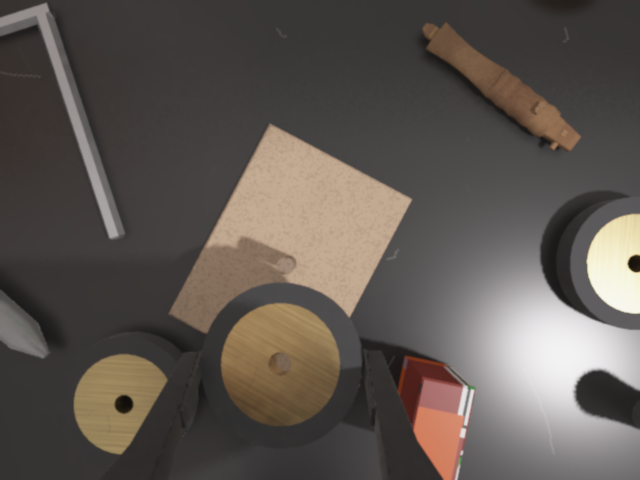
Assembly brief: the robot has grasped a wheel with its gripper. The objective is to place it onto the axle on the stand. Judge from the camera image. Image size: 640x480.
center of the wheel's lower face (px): [287, 360]
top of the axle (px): [285, 266]
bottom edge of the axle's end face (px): [285, 274]
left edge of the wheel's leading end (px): [213, 359]
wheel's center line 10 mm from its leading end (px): [280, 363]
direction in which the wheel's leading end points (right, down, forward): [0.11, 0.13, 0.99]
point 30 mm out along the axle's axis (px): [279, 271]
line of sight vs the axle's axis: 3.8 degrees
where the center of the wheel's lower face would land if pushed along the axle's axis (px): [287, 356]
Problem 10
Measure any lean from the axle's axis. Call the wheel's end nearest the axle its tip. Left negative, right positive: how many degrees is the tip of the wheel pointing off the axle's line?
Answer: 7.2°
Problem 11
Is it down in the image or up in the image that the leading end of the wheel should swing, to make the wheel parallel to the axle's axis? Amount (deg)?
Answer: up, 7.2 degrees
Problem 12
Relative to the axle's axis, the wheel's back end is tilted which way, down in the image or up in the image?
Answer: up
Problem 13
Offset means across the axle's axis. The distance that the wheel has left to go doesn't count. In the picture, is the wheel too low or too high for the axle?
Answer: It's too low in the picture.
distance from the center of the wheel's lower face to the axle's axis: 26.7 mm
